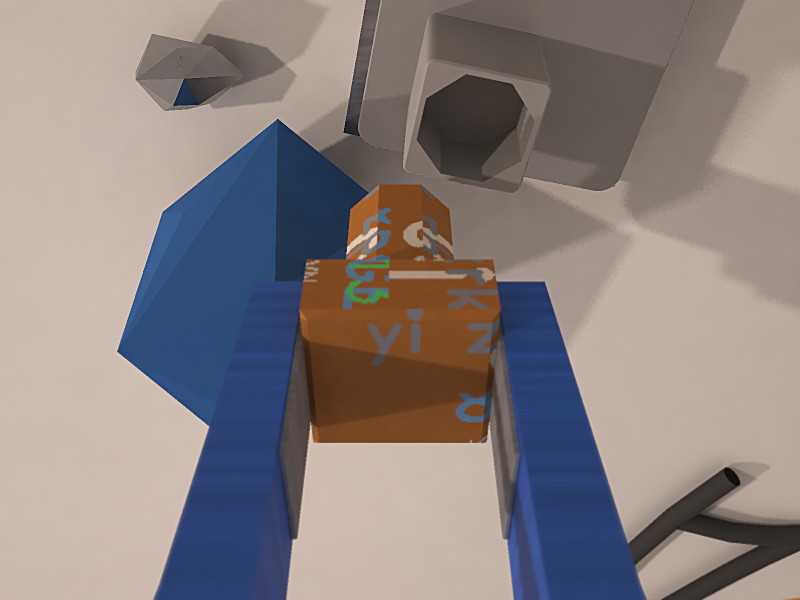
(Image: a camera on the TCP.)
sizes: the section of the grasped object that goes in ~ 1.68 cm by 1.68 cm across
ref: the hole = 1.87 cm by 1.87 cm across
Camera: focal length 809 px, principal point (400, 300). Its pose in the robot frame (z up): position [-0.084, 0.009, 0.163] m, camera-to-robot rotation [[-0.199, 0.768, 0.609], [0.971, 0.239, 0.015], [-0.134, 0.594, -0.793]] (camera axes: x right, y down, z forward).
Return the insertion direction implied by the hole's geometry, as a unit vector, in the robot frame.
[0.00, -0.09, -1.00]

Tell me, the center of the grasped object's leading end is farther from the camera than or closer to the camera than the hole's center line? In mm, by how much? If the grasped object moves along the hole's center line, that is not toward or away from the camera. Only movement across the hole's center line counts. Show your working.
Leading end at (400, 222), hole at (474, 130)
Gap along the axis ≈ 7.6 mm
Pushed straight in, it lands at (401, 200)
Its miss has a component of 70.1 px farther from the camera
Scale that way ≈ 5.08 px/mm
Offset = 70.1 / 5.08 = 13.8 mm
=> 13.8 mm farther

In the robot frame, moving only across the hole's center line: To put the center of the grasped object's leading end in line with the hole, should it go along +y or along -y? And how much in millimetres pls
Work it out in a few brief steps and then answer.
Move right ≈ 12.6 mm, along [-0.21, 0.97, -0.09]
Move farther from the camera ≈ -13.8 mm, along [0.98, 0.21, -0.02]
y: 12.6 × 0.97 + -13.8 × 0.21 = 9.3 mm
=> 9.3 mm +y

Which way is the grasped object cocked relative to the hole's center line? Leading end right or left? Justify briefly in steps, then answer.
Leading end at (400, 222)
30 mm back along its center line: (400, 338)
If it were straight, that would be at (390, 334)
The difference has a component of 8.9 px right
At about 6.91 px/mm, that's 8.9 / 6.91 = 1.3 mm
Its back end leans asin(1.3 / 30) = 2° that way, so its leading end points left
=> Left

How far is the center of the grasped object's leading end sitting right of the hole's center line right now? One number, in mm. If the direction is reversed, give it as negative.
-12.6

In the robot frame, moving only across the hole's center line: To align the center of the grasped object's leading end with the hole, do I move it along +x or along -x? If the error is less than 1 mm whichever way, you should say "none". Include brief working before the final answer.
Move right ≈ 12.6 mm, along [-0.21, 0.97, -0.09]
Move farther from the camera ≈ -13.8 mm, along [0.98, 0.21, -0.02]
x: 12.6 × -0.21 + -13.8 × 0.98 = -16.2 mm
=> -x

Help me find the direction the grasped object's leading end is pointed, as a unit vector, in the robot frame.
[-0.01, -0.14, -0.99]

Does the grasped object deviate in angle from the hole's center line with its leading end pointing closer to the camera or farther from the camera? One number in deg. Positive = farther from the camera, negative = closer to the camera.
-1
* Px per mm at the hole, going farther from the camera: 5.4
